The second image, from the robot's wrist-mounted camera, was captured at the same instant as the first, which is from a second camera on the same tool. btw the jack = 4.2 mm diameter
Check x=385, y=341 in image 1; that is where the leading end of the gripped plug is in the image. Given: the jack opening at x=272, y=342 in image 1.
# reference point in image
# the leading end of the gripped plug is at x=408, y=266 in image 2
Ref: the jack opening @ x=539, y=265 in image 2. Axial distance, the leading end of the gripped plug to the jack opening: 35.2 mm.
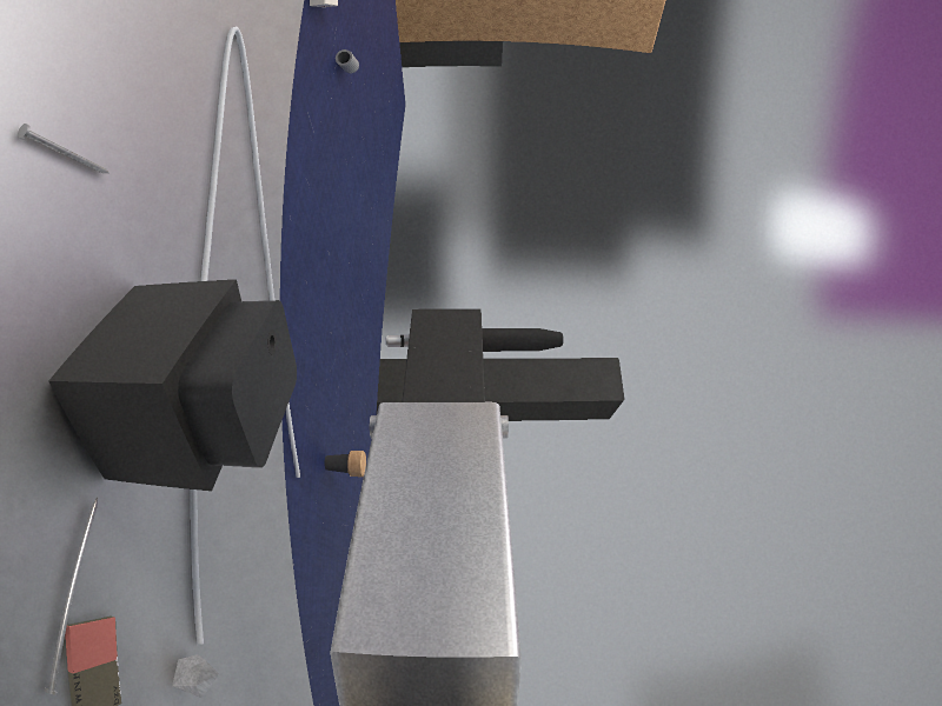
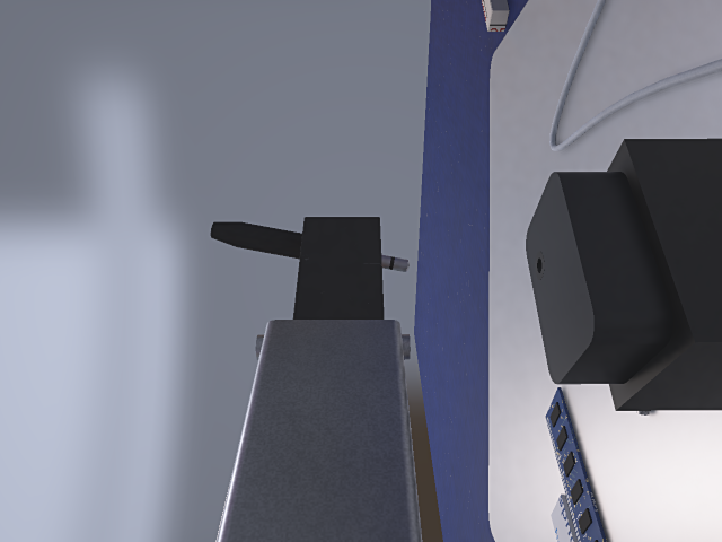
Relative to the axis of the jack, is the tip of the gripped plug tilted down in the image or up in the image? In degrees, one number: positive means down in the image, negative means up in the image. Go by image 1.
0
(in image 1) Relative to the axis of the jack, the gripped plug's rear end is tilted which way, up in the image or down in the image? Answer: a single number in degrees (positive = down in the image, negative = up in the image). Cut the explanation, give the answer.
0
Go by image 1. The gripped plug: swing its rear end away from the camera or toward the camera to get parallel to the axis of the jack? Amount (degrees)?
toward, 11°
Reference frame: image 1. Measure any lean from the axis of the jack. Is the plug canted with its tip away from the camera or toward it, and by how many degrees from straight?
Tip toward the camera, 11°
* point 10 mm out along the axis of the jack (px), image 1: x=303, y=341
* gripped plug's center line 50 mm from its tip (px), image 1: x=550, y=339
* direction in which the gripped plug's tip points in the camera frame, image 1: [-0.98, 0.02, -0.19]
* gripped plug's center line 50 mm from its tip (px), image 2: x=226, y=232
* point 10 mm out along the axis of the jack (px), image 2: x=502, y=265
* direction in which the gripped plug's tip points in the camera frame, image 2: [0.98, 0.18, 0.00]
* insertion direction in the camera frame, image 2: [1.00, 0.00, 0.00]
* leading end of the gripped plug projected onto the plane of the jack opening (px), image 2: x=539, y=265
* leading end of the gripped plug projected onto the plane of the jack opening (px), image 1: x=272, y=342
